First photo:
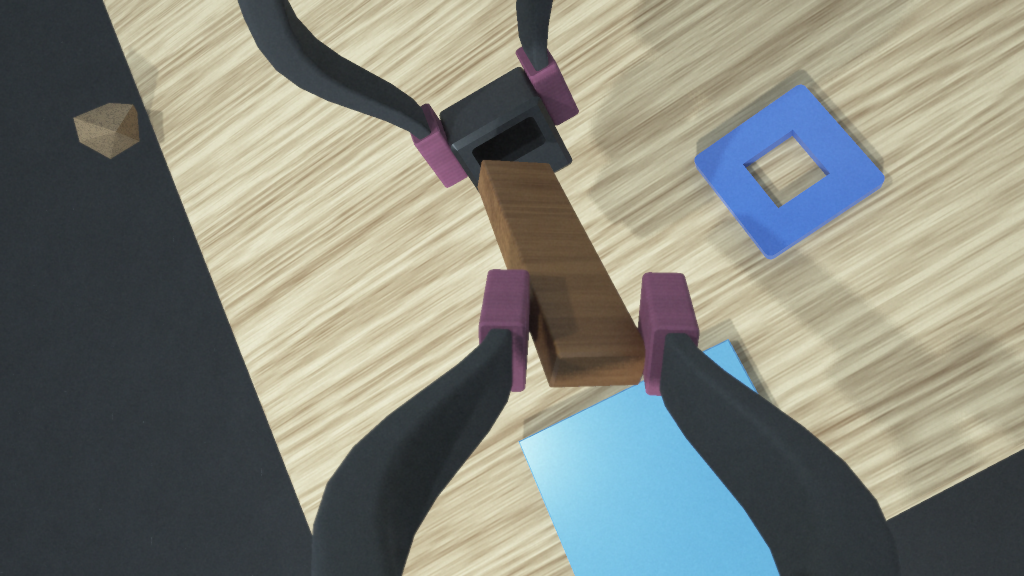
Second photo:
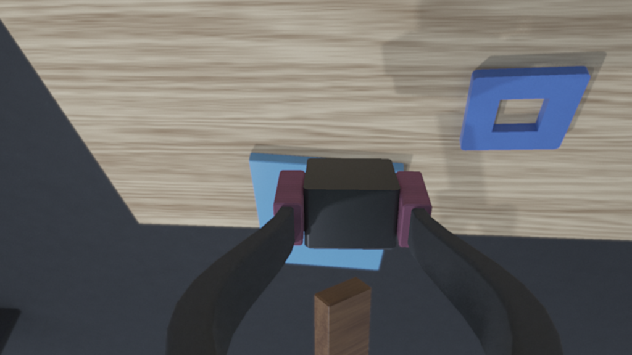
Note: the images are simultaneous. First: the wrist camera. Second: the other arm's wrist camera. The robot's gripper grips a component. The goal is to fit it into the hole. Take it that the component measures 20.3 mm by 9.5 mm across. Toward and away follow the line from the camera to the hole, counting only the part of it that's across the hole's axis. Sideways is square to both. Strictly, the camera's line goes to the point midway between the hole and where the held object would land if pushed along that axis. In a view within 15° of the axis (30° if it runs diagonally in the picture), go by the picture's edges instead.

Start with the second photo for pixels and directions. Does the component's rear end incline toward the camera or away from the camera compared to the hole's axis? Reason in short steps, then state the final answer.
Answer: Leading end at [343, 289]
20 mm back along its center line: [342, 333]
If it were straight, that would be at [342, 332]
The difference has a component of 1.7 px toward the camera
At about 1.8 px/mm, that's 1.7 / 1.8 = 0.9 mm
Its rear end leans asin(0.9 / 20) = 3° that way, so its leading end points away from the camera
Final answer: Toward
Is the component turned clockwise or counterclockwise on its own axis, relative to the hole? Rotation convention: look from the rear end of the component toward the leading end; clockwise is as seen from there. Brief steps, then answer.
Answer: Across its leading end, its midline runs from [322, 298] to [362, 281]
Matched to the hole, that would run from [317, 289] to [368, 290]
So it's rolled about 37° clockwise
Final answer: Clockwise
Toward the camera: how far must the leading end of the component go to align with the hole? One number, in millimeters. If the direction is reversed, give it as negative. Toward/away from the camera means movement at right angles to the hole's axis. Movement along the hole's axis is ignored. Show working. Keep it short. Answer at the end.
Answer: The second photo: leading end at [343, 289], hole at [349, 237]
The first photo: leading end at [513, 175], hole at [509, 146]
Let g be the gap along the axis, d the offset away from the second photo's camera, and s the offset to the right in the second photo
s ≈ -2.0 mm
In the second photo it looks 19.3 mm out along the axis: 0.86 g - 0.51 d = 19.3
In the first photo it looks 7.9 mm out along the axis: 0.53 g + 0.84 d - 0.1 s = 7.9
Solving: g = 20.3 mm, d = -3.6 mm
Final answer: -3.6
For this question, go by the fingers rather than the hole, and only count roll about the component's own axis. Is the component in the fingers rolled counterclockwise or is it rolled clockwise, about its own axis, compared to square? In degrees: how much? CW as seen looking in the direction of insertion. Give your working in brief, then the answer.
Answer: Across its leading end, its midline runs from [322, 298] to [362, 281]
Square in the fingers, that would run from [320, 295] to [365, 283]
So it's rolled about 11° clockwise
Final answer: Clockwise, 11 deg
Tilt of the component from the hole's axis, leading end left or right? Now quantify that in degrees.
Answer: 0 deg
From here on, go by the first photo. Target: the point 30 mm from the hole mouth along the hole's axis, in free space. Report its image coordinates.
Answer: [533, 198]
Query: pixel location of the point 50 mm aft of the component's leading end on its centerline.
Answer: [558, 276]
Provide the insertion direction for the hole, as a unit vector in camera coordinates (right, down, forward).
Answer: [-0.24, -0.63, 0.74]
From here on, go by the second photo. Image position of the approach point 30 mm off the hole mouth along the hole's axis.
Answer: [348, 304]
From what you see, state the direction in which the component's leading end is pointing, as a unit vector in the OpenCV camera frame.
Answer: [0.00, -0.94, -0.35]
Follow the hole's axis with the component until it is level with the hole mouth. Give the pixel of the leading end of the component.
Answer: [344, 242]
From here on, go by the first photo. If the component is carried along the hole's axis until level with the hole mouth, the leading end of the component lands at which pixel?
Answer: [497, 141]
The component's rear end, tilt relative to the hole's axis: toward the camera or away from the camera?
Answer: Toward
